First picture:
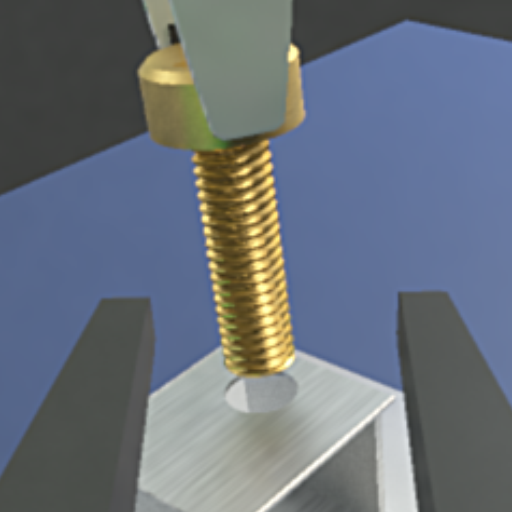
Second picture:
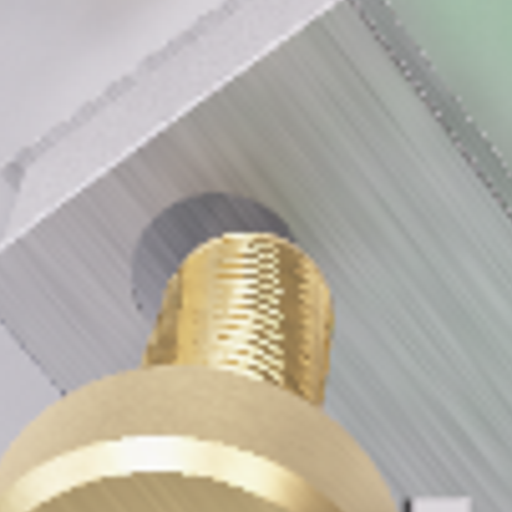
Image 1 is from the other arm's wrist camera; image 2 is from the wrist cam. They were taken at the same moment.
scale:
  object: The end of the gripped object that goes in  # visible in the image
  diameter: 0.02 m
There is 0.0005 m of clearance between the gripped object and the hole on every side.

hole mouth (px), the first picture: [261, 390]
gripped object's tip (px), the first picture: [260, 361]
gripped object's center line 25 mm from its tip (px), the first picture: [248, 278]
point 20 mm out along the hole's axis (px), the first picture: [254, 331]
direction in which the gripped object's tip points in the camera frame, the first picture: [0.11, 0.86, 0.50]
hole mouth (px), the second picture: [217, 276]
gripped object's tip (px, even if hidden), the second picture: [249, 309]
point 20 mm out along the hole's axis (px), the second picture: [216, 333]
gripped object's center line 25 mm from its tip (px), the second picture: [230, 390]
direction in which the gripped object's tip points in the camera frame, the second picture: [-0.01, -0.38, 0.92]
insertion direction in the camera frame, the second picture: [-0.11, -0.38, 0.92]
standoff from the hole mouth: 12.6 mm
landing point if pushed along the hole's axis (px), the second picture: [248, 275]
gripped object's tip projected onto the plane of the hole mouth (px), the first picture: [264, 397]
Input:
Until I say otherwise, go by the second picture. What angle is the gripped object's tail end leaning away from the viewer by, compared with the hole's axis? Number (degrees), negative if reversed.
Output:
0
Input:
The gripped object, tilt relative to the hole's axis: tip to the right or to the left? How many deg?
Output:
5° right
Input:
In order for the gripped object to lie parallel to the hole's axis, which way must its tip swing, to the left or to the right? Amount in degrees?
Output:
5° left
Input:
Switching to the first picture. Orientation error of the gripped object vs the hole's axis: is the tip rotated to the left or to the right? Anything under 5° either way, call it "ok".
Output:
ok
